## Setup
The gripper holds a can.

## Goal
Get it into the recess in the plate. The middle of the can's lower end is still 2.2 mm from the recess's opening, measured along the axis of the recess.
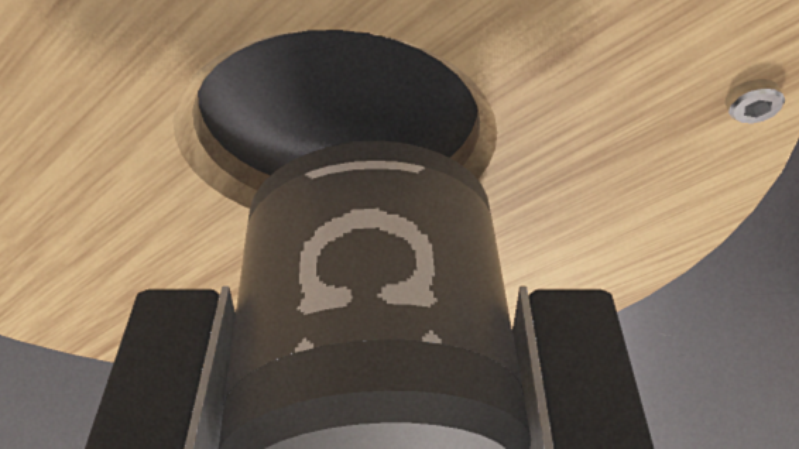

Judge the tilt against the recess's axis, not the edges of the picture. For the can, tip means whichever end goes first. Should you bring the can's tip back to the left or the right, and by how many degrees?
The right, 2°
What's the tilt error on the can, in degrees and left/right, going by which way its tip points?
2° left
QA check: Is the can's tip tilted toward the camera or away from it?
The tip is tilted 5° away from the camera.
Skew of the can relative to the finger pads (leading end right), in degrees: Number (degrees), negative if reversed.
-3
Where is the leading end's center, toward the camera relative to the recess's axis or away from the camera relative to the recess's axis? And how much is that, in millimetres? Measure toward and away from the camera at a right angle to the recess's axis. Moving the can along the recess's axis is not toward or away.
Away, 12.1 mm
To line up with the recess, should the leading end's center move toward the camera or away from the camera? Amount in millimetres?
Toward, 12.1 mm
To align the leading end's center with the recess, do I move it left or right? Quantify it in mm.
Left, 4.9 mm
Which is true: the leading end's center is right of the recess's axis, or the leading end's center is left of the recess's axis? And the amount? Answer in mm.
Right, 4.9 mm
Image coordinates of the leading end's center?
(370,210)
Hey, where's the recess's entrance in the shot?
(336,143)
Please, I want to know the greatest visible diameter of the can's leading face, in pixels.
208 px
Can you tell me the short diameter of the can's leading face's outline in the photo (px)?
126 px
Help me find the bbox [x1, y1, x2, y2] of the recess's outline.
[190, 43, 481, 219]
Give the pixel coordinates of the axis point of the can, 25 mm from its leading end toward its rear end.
(374,391)
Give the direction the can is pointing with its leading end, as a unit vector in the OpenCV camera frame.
[-0.05, -0.65, 0.76]
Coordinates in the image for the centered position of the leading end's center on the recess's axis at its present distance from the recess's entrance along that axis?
(335,157)
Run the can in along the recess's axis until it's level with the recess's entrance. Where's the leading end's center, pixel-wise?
(370,196)
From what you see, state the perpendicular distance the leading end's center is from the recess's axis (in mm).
13.1 mm
